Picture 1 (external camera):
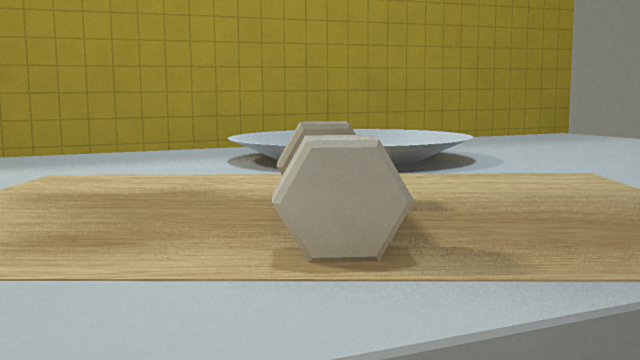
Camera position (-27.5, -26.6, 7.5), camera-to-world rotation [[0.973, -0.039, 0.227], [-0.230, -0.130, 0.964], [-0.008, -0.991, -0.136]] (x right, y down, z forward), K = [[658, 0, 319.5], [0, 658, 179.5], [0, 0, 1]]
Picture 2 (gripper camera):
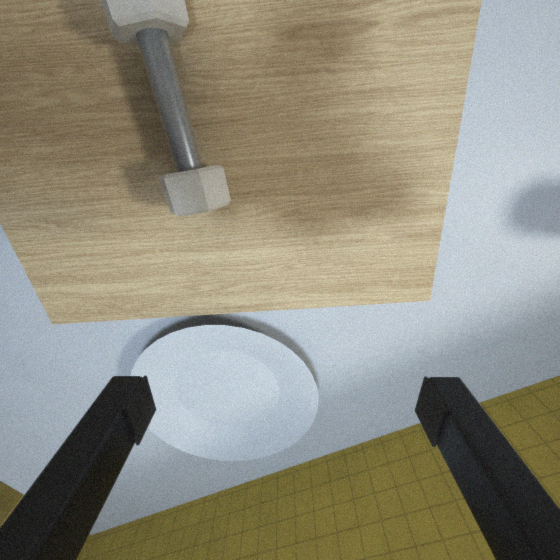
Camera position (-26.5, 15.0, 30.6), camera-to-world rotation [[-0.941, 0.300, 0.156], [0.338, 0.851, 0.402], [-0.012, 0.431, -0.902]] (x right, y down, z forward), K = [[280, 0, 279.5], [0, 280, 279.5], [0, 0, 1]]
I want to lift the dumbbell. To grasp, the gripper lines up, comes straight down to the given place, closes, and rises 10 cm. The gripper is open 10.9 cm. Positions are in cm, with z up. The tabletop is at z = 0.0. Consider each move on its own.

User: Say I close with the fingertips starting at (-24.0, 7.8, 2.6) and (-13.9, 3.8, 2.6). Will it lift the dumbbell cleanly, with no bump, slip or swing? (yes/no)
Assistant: no

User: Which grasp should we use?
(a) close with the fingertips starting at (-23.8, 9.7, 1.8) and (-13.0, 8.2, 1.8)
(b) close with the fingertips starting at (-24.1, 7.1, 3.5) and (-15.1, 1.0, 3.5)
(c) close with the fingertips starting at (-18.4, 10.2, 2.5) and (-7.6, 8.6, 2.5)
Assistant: (a)

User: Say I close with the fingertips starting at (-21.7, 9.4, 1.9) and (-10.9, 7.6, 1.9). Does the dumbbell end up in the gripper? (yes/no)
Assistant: yes

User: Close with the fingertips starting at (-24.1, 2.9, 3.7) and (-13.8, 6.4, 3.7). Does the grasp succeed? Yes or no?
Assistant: No

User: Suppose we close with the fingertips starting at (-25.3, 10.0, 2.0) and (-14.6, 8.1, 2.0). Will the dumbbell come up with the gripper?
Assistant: Yes.
